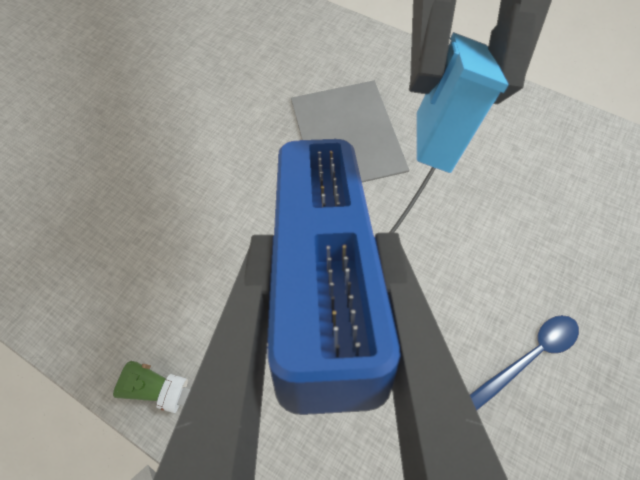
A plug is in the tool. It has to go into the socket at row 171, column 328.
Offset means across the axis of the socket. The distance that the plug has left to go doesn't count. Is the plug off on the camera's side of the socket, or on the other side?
the other side

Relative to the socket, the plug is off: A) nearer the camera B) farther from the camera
B

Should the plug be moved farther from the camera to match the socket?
No

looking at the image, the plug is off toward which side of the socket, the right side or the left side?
the right side

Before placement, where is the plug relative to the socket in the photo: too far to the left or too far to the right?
It's too far to the right.

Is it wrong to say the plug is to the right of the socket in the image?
No

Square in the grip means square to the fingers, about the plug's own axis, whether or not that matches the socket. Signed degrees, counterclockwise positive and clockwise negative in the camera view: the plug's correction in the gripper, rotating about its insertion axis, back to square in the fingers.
3°

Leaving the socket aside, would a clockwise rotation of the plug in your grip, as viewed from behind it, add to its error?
Yes

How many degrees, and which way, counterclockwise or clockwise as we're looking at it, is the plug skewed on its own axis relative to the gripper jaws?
3 degrees clockwise

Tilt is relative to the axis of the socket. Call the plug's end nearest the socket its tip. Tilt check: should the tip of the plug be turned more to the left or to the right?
right

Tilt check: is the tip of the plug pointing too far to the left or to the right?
left

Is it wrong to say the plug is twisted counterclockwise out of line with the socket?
Yes
